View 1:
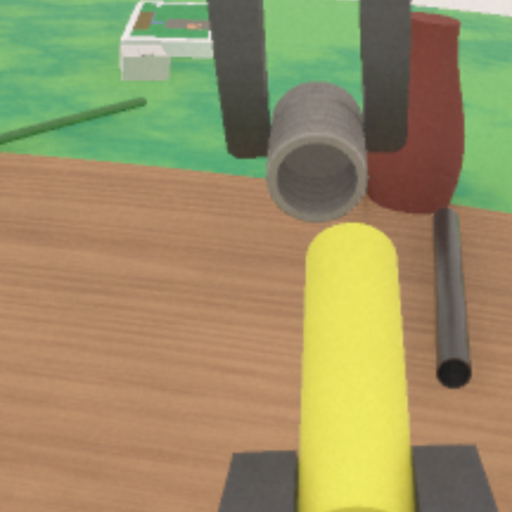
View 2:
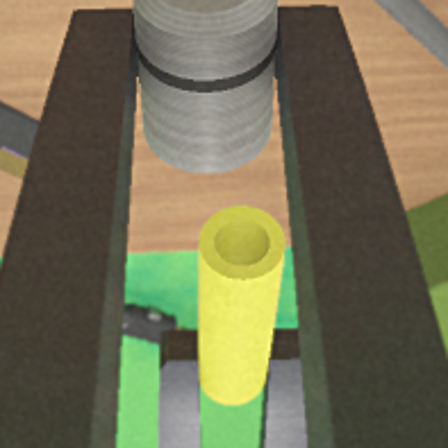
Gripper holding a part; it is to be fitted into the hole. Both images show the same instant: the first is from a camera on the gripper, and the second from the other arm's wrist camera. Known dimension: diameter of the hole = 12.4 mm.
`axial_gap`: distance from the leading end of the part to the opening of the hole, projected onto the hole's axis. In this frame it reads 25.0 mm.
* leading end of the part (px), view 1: (351, 260)
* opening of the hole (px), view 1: (316, 179)
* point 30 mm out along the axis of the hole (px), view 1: (316, 281)
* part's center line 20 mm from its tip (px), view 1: (353, 358)
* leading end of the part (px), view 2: (242, 242)
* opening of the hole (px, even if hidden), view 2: (207, 125)
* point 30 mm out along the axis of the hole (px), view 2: (209, 262)
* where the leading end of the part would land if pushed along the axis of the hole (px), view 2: (245, 124)
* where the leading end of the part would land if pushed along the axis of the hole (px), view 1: (347, 178)
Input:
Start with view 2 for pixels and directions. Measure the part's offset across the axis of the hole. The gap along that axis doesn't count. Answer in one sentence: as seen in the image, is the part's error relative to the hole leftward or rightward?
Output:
Its error is rightward.
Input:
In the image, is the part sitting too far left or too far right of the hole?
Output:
Right
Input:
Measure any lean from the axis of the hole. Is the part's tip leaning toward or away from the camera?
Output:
It's leaning toward the camera.
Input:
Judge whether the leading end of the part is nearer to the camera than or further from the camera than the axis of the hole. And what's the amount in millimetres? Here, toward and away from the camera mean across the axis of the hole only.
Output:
0.2 mm further
